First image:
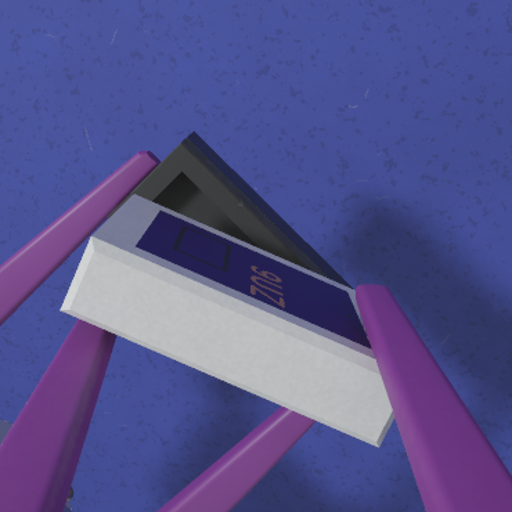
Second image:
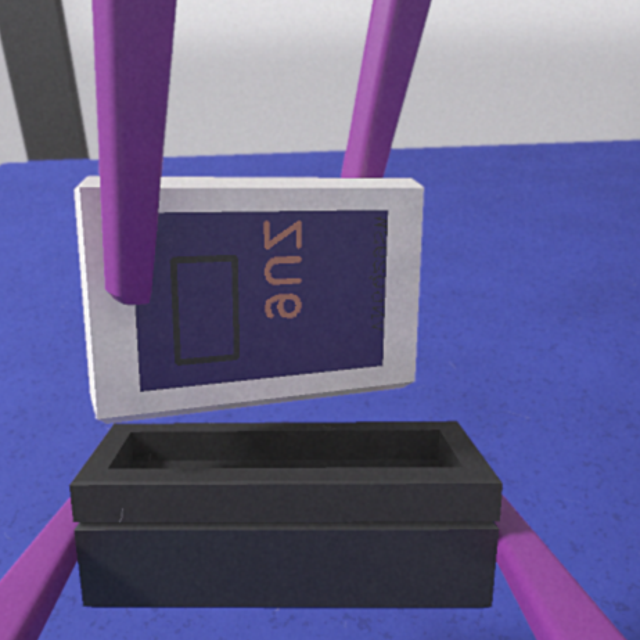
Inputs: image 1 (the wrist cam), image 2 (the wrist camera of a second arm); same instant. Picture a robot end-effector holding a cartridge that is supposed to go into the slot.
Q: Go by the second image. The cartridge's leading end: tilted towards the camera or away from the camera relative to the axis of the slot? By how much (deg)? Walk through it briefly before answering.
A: If it were straight, the cartridge would be seen about 71° from end-on
It's seen about 72° from end-on
Its rear end leans 72 - 71 = 1° away from the camera, so its leading end points towards the camera
Answer: Towards, 1°

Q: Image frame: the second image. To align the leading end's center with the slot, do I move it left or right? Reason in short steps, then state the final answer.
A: Leading end at [257, 395], slot at [283, 448]
Gap along the axis ≈ 8.6 mm
Pushed straight in, it lands at [258, 440]
Its miss has a component of 25.0 px left
Scale that way ≈ 5.63 px/mm
Offset = 25.0 / 5.63 = 4.4 mm
Answer: Right

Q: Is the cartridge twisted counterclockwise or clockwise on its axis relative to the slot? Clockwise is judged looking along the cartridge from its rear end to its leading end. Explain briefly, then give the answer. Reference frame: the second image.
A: Across its leading end, its midline runs from [103, 413] to [388, 380]
Matched to the slot, that would run from [109, 395] to [407, 395]
So it's rolled about 21° counterclockwise
Answer: Counterclockwise

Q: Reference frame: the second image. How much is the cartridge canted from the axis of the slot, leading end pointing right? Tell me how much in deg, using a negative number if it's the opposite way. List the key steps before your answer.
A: Leading end at [257, 395]
30 mm back along its center line: [254, 222]
If it were straight, that would be at [253, 222]
The difference has a component of 1.8 px right
At about 6.07 px/mm, that's 1.8 / 6.07 = 0.3 mm
Its rear end leans asin(0.3 / 30) = 1° that way, so its leading end points left
Answer: -1

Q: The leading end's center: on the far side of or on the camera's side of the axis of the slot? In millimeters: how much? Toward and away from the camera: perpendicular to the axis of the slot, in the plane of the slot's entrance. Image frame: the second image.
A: Far side, 3.4 mm

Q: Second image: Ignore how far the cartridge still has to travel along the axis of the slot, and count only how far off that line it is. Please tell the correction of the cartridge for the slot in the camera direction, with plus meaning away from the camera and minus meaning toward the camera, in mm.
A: -3.4 mm

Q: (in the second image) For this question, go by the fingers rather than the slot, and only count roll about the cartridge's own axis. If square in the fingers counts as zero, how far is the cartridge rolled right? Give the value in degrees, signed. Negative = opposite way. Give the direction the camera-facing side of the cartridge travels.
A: -25

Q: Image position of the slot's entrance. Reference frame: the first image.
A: [247, 281]

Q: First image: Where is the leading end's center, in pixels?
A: [241, 271]

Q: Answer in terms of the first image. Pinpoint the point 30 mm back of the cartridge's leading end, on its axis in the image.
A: [238, 329]

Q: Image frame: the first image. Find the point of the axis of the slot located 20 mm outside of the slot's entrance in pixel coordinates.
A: [243, 317]

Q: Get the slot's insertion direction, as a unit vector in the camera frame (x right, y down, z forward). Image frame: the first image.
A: [0.06, -0.14, 0.99]

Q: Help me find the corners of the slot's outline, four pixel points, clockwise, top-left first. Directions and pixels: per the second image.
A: [130, 431], [439, 429], [463, 467], [107, 469]

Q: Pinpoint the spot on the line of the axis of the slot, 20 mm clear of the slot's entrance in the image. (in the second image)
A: [282, 337]

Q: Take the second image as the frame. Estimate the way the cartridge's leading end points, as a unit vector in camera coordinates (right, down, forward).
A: [0.01, 0.97, 0.22]

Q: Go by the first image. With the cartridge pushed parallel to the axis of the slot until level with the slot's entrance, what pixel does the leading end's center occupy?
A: [243, 259]
